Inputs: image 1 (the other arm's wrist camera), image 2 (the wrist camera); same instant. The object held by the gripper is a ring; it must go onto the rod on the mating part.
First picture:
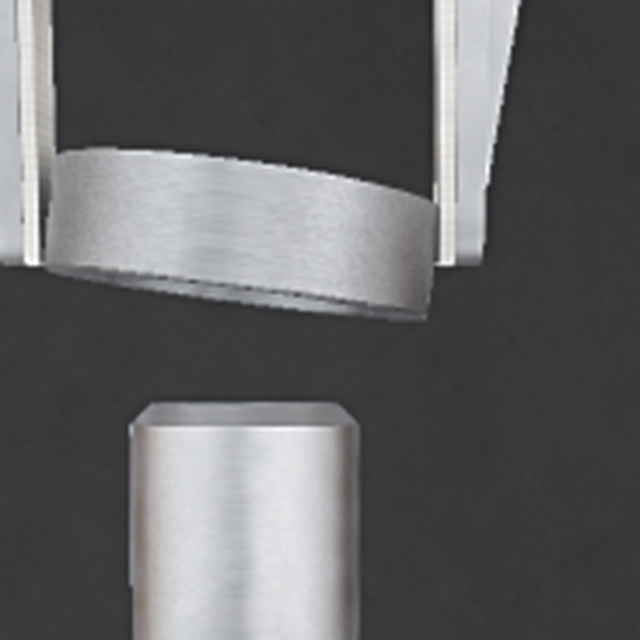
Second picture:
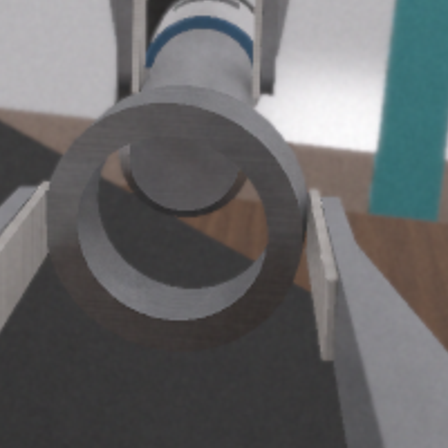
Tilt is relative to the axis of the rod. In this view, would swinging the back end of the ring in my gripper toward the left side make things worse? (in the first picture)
No

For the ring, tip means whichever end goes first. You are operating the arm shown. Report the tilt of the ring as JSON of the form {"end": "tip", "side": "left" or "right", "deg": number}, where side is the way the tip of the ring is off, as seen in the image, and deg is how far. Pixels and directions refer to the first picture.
{"end": "tip", "side": "left", "deg": 7.2}

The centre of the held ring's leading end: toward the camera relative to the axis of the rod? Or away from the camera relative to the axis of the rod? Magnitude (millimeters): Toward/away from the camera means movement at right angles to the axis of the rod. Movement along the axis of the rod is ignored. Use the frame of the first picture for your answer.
4.0 mm away

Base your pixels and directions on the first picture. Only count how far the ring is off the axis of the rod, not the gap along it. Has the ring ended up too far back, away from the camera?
Yes

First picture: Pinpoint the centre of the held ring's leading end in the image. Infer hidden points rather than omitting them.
(236, 295)

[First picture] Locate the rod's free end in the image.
(244, 403)

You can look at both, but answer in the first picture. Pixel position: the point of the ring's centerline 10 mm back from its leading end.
(248, 195)

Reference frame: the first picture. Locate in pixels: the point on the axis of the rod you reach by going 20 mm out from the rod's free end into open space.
(243, 198)

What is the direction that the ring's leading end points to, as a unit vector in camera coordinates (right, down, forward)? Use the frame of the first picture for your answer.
[-0.13, 0.99, 0.08]

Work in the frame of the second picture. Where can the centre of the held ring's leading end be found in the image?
(185, 204)

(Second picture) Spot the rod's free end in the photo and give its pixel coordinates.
(184, 158)

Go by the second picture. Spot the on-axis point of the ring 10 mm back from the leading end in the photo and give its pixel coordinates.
(172, 228)

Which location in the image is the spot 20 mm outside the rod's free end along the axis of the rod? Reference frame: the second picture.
(175, 200)

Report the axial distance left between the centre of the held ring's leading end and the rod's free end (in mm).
10.8

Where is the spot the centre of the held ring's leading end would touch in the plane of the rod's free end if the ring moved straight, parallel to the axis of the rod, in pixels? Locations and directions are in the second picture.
(190, 181)

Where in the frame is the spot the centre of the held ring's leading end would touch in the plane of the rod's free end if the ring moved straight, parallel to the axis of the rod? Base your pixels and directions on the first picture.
(237, 402)

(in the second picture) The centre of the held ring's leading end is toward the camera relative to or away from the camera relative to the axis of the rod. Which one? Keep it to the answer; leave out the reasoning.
Away
